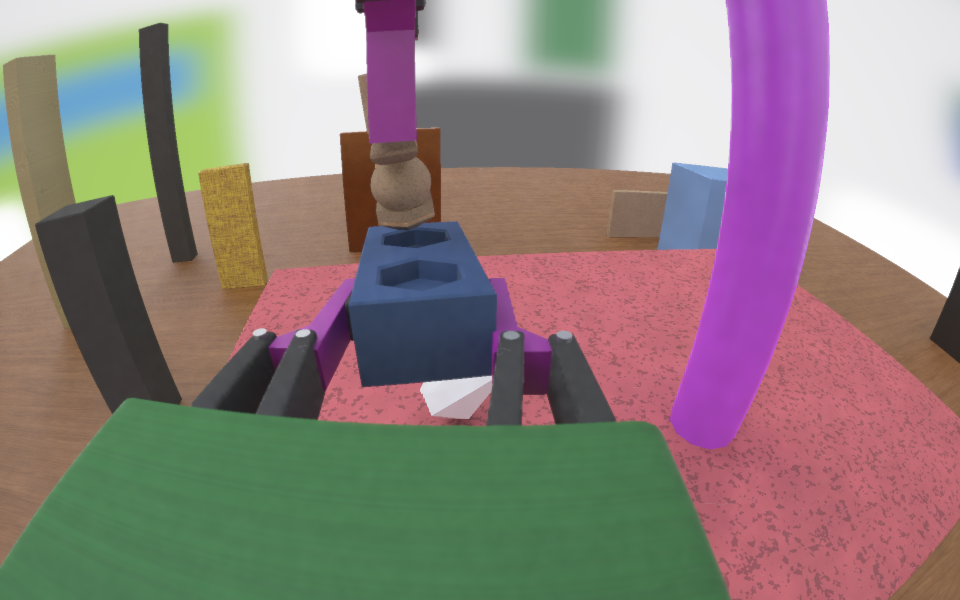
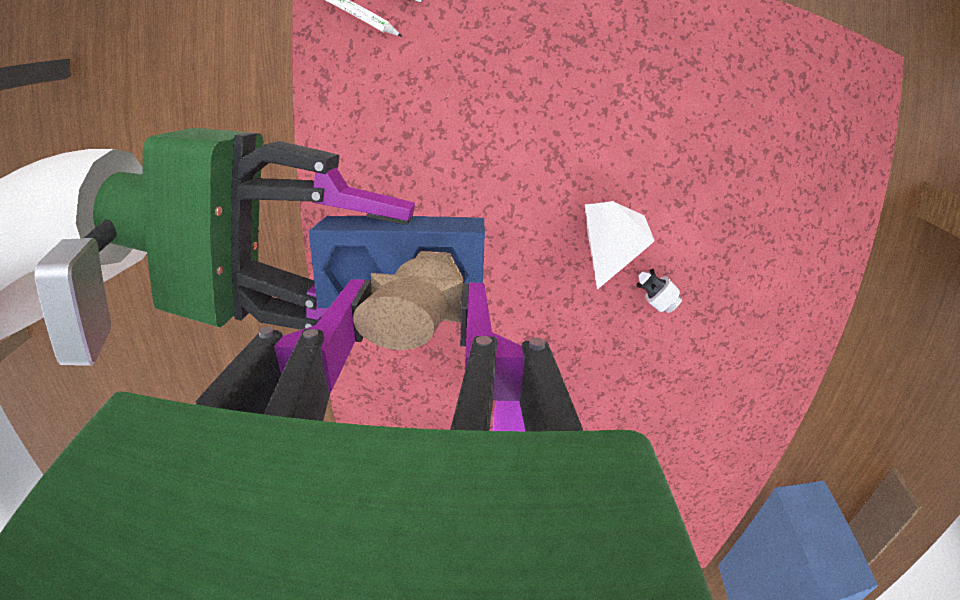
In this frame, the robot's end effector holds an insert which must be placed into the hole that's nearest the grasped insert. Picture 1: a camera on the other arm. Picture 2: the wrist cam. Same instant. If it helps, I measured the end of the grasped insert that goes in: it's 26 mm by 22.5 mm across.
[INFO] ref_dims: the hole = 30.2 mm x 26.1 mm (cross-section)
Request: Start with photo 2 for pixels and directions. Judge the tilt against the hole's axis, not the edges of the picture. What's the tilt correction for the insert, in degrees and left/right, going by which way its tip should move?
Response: 10° left
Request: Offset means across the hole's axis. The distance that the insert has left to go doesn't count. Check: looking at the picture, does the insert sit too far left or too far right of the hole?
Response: Too far right
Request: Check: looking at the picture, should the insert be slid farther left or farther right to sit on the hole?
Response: Farther left
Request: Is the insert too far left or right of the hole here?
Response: right
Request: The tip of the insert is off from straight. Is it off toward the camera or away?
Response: away
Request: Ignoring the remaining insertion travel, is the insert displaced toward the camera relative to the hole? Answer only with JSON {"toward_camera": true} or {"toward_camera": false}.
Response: {"toward_camera": true}
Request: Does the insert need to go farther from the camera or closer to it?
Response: Farther from the camera, by 3 mm.
